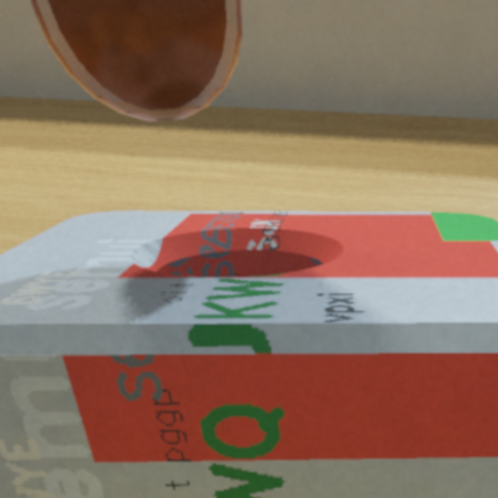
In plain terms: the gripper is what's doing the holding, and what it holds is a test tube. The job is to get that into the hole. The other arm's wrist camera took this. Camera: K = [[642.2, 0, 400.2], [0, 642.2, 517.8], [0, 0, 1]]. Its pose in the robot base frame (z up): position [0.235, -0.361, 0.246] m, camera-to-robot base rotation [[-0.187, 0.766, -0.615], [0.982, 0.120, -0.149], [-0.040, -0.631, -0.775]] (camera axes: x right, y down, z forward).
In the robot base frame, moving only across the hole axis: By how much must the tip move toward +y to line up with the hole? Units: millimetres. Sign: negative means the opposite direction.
4.7

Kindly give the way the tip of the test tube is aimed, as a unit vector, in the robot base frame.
[0.26, 0.06, -0.96]

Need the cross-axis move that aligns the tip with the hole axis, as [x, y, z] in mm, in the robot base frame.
[-1.7, 4.7, -0.5]

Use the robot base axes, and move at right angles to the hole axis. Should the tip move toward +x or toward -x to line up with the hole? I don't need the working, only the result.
-x

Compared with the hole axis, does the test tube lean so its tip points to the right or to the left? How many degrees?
Right, 3 degrees

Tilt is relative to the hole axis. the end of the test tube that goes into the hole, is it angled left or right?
right

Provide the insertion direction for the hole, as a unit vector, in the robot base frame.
[0.27, 0.00, -0.96]

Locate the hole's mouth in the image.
[240, 249]

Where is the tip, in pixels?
[166, 119]

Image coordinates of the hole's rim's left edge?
[151, 253]

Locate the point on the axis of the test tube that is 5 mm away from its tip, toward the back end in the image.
[150, 50]

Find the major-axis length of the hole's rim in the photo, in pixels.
173 px

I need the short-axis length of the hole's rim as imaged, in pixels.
40 px

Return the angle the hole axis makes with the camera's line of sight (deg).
78 degrees

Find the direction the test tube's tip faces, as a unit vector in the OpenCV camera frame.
[0.05, 0.81, 0.58]

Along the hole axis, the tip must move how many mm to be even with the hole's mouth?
11.1 mm

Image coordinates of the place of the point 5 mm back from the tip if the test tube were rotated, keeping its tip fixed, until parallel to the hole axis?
[154, 50]

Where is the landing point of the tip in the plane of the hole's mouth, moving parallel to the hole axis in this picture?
[188, 251]

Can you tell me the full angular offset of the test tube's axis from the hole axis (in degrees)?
4 degrees
